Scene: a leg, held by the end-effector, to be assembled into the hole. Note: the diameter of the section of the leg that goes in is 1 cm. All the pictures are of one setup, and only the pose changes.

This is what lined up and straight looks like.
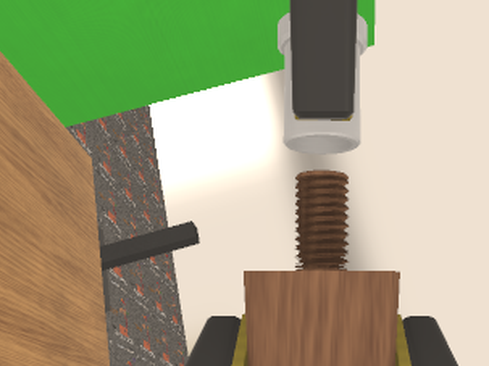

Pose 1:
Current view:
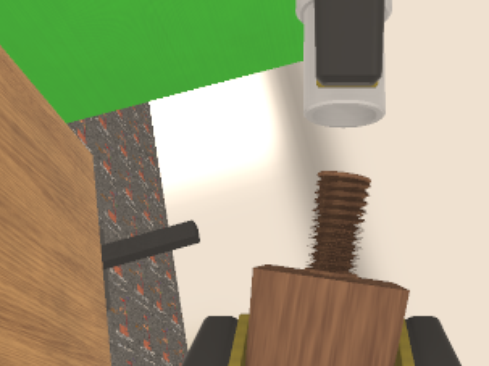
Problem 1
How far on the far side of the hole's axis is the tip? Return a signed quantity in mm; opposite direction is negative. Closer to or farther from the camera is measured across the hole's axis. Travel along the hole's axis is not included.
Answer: 5
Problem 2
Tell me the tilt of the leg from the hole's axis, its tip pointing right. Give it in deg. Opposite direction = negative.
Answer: 8
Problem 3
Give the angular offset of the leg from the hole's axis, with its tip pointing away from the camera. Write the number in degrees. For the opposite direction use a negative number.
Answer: -5
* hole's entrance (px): [344, 116]

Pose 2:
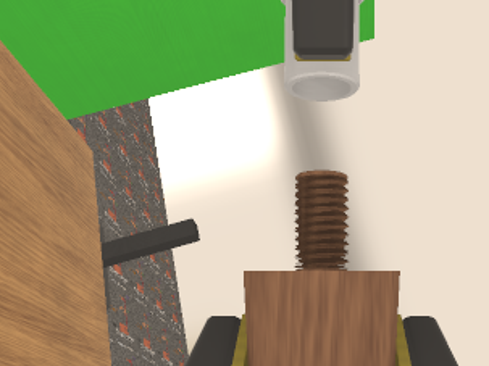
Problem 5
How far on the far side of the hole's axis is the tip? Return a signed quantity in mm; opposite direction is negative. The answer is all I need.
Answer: 0
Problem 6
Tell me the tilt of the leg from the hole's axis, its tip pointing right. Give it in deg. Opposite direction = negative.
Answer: 0
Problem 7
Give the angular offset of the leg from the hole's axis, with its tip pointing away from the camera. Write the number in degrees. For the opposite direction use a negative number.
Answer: 0
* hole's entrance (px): [321, 89]

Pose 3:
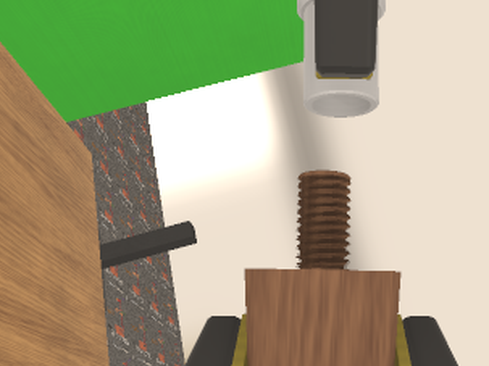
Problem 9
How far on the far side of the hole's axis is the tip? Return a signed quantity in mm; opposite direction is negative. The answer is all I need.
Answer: 0
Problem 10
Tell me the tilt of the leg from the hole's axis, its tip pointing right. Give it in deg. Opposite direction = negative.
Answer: 1
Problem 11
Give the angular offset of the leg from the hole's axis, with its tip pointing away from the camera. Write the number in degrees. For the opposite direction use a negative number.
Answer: 1
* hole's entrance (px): [341, 106]

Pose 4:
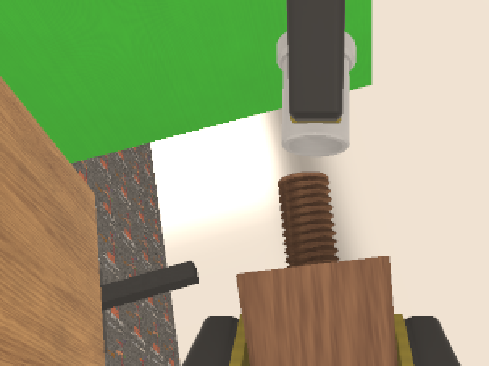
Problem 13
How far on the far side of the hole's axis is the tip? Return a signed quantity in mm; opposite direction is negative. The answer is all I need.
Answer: -10
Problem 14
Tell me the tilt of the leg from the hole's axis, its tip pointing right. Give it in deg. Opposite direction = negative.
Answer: -7
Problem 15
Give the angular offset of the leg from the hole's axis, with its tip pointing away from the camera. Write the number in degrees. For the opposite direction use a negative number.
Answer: 1
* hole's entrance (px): [315, 146]

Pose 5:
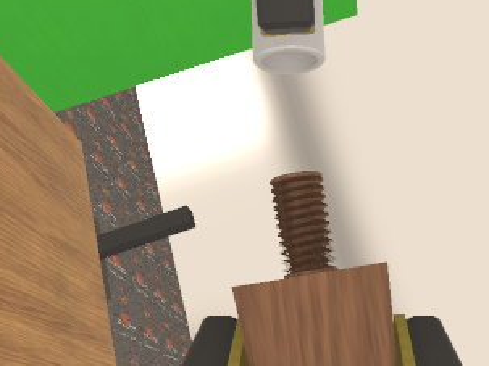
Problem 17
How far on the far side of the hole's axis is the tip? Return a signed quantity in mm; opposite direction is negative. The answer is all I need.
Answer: -6
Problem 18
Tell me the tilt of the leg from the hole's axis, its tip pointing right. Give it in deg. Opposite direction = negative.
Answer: -6
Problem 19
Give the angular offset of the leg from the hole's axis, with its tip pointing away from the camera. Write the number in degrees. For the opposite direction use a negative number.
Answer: 1
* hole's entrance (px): [289, 62]

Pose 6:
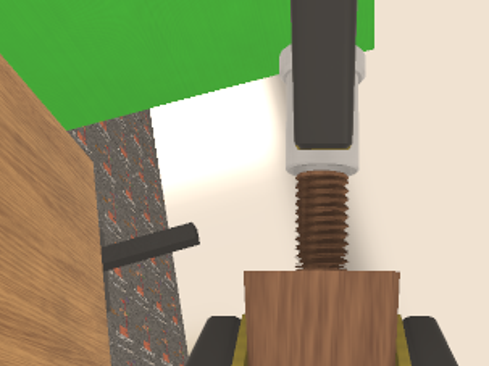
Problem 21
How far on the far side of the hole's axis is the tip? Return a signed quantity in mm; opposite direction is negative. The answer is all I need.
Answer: -5
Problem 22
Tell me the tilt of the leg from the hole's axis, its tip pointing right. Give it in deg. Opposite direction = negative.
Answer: 0
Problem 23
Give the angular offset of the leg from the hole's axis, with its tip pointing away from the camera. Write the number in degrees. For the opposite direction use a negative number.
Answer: 0
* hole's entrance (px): [322, 171]

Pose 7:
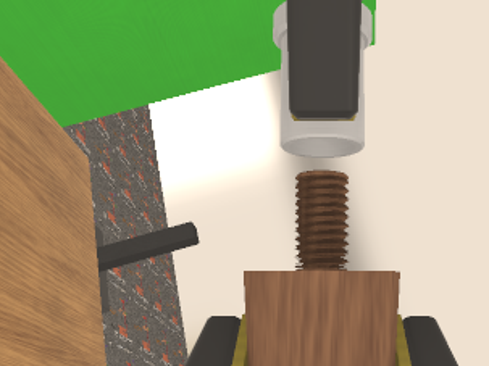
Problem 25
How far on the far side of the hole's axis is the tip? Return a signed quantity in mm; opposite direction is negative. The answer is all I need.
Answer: 9
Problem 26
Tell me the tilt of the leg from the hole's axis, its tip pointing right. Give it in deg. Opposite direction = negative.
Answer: 0
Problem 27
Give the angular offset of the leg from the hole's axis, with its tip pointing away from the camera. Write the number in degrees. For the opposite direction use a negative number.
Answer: 0
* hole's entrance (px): [322, 148]
